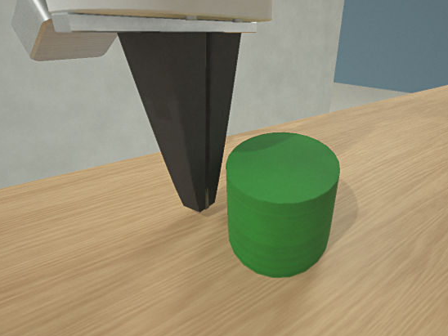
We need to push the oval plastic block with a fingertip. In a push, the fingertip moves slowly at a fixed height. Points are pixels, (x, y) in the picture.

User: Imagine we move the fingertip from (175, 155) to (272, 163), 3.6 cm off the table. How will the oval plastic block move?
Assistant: It slides, and turns clockwise by about 20° (seen from above).
